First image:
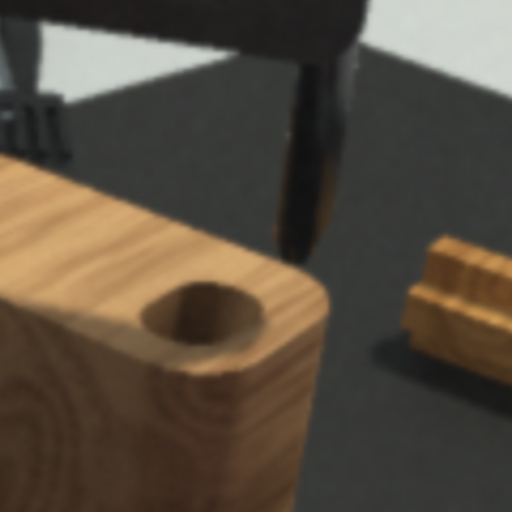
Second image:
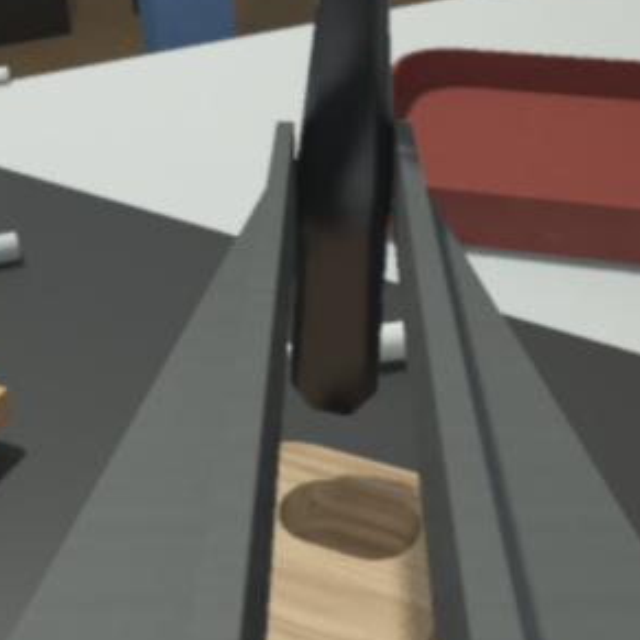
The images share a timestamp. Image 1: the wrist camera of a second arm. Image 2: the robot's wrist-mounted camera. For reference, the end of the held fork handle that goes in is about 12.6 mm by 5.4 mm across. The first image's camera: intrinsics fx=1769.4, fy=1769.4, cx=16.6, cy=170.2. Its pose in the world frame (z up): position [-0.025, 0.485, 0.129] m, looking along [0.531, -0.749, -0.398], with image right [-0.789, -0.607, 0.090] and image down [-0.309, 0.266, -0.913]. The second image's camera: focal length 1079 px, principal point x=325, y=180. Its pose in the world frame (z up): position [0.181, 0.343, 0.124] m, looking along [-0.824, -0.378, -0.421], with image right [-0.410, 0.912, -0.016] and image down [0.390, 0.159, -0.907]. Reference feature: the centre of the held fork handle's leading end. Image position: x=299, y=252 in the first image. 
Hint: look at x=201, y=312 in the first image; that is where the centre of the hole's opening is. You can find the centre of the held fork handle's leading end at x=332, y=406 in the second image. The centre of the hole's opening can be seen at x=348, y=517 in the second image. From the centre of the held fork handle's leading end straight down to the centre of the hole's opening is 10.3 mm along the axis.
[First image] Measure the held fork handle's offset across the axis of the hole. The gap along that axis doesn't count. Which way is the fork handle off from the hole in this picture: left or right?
right

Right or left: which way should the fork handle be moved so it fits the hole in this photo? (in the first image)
left

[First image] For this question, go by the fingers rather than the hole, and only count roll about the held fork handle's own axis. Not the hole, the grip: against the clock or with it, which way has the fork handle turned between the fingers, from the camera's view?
with

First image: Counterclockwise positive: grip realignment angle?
+12°

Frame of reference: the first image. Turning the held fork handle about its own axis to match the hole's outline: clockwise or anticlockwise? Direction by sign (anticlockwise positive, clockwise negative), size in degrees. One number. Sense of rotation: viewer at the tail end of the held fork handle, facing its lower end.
-11

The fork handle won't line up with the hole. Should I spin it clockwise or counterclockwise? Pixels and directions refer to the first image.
Spin it 11° clockwise.

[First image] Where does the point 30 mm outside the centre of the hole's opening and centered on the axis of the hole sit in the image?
x=232, y=104

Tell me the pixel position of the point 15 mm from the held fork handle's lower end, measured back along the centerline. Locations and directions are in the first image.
x=313, y=150

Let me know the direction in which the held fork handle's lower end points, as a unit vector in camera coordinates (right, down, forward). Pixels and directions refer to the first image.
[-0.06, 0.89, 0.44]

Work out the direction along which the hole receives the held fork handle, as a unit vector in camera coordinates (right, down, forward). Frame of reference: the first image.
[-0.09, 0.91, 0.40]

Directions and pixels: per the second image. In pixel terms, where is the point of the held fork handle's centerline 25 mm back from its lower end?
x=340, y=254

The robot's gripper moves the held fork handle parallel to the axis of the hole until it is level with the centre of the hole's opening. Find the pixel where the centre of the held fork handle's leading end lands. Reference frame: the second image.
x=333, y=463

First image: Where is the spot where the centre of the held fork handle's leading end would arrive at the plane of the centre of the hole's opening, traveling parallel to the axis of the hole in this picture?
x=287, y=321
